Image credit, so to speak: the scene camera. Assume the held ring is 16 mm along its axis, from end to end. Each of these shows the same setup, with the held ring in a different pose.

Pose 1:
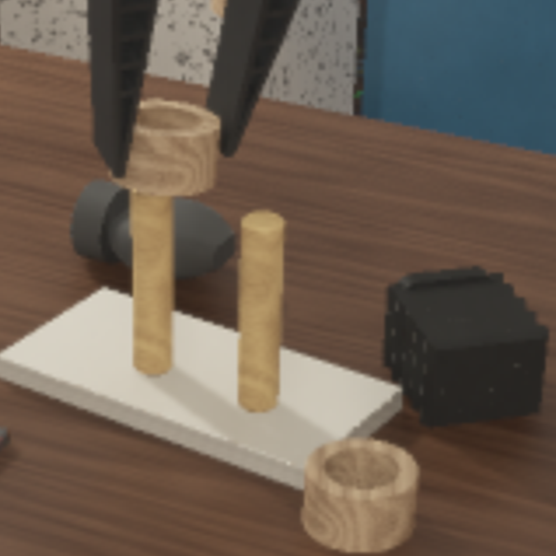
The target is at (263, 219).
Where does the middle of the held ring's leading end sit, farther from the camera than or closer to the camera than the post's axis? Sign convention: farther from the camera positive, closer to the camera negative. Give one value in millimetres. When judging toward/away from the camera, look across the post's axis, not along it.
20.4
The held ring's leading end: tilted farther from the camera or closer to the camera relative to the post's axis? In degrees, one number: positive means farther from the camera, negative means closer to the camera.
-4
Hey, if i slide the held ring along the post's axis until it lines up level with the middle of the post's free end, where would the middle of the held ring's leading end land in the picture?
(162, 183)

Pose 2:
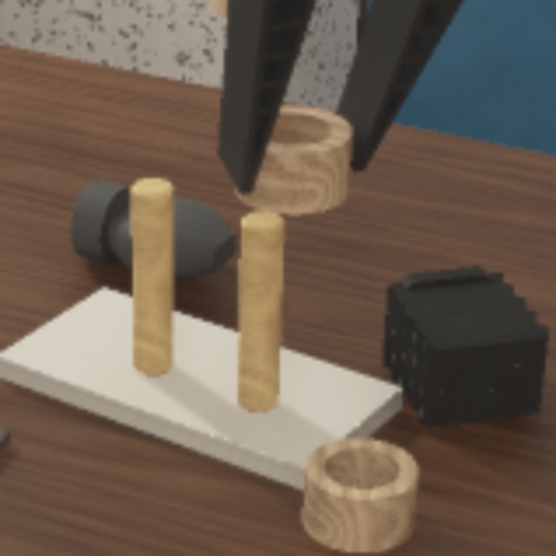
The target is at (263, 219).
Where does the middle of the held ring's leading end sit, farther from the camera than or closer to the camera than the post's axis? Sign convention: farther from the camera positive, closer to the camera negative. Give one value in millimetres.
-14.1
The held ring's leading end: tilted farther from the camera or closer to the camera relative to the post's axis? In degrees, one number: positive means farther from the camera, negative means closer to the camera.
0
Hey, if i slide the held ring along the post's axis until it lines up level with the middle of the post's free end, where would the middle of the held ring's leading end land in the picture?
(289, 244)

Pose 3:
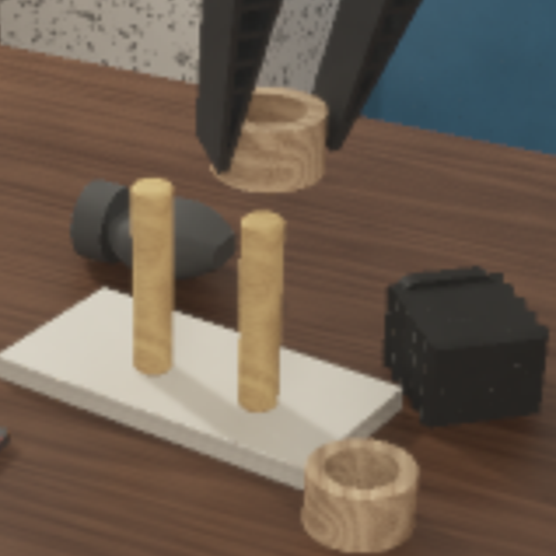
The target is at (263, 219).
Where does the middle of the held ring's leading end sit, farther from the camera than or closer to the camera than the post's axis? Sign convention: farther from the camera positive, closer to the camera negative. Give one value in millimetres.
-3.0
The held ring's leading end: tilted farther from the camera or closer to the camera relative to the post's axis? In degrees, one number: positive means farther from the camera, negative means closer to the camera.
0
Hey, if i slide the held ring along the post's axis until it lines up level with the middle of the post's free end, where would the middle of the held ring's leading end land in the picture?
(266, 224)

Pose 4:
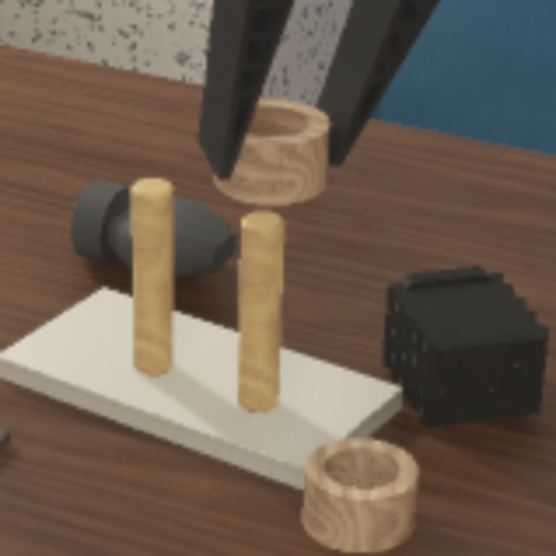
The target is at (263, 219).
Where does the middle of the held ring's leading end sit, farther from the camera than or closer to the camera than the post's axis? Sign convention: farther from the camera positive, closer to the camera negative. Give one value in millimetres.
-2.8
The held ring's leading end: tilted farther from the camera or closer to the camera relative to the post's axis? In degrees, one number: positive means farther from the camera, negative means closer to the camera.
0
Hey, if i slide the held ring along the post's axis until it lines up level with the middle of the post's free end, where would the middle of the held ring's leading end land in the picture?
(269, 224)

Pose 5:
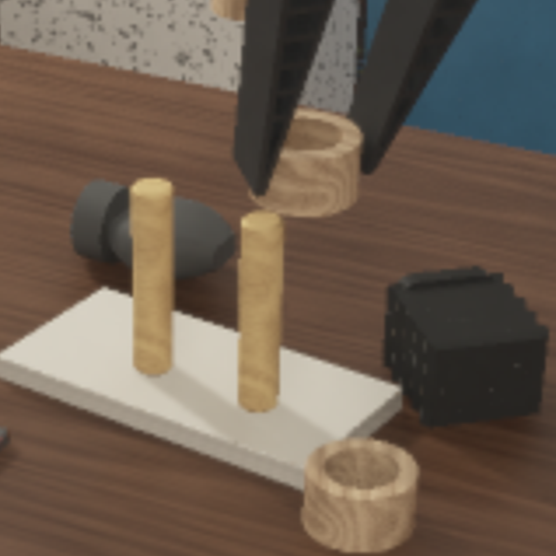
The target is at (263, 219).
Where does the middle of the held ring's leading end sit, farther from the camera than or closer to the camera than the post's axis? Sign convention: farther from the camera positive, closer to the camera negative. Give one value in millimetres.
5.0
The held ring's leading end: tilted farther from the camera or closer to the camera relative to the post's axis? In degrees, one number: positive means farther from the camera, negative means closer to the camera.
2
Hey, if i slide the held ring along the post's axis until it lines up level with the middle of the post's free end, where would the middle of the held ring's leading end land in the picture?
(302, 211)

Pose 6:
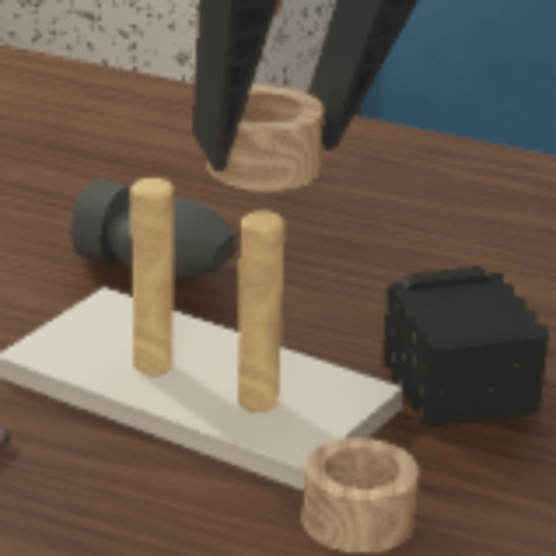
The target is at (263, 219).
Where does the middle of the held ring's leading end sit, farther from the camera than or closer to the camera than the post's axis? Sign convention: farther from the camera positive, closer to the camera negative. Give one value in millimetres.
0.0
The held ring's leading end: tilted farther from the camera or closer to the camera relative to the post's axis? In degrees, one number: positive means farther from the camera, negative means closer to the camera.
0
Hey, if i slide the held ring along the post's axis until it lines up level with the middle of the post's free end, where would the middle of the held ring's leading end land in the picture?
(263, 219)

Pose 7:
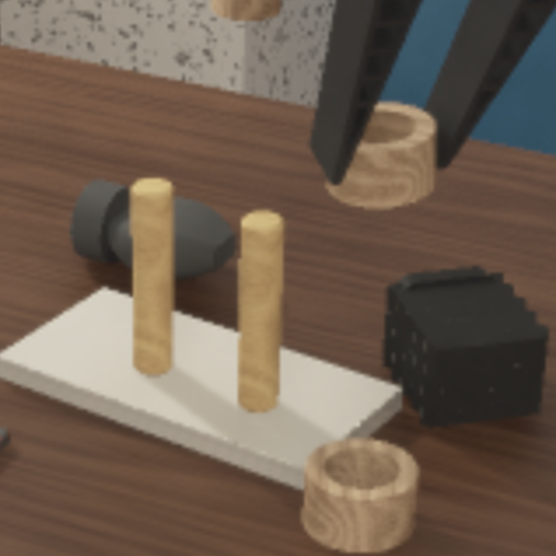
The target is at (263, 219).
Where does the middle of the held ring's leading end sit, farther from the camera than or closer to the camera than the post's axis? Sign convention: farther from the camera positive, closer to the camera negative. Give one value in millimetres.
16.0
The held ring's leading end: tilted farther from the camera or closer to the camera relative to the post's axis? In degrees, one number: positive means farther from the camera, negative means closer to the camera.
3
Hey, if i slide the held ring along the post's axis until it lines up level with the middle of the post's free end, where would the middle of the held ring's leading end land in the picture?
(380, 197)

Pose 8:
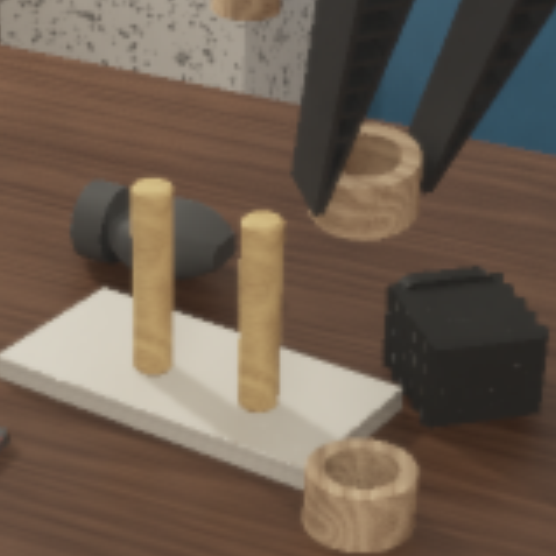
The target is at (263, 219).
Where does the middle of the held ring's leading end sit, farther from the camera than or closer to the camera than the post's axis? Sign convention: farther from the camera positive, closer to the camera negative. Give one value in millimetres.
3.2
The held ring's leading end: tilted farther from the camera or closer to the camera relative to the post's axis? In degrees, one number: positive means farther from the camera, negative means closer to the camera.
11
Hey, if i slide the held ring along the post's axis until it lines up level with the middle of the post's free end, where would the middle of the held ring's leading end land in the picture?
(363, 217)
